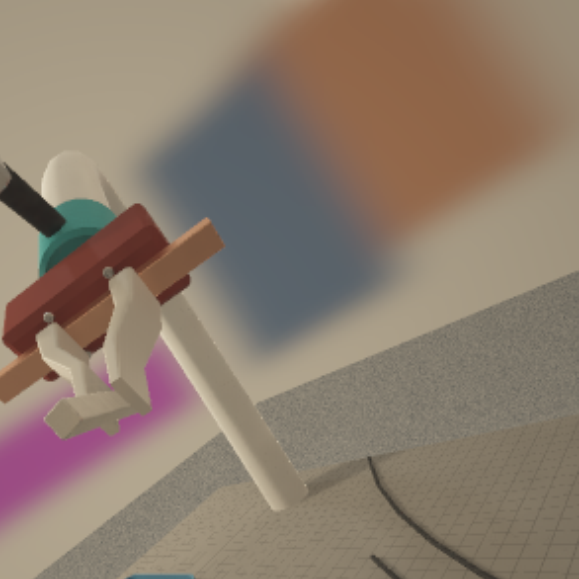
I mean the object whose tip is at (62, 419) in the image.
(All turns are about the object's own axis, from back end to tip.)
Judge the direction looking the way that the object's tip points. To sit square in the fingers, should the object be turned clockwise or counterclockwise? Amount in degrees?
13.4° counterclockwise
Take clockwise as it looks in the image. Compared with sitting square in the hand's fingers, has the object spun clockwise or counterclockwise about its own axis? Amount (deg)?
13.4° counterclockwise
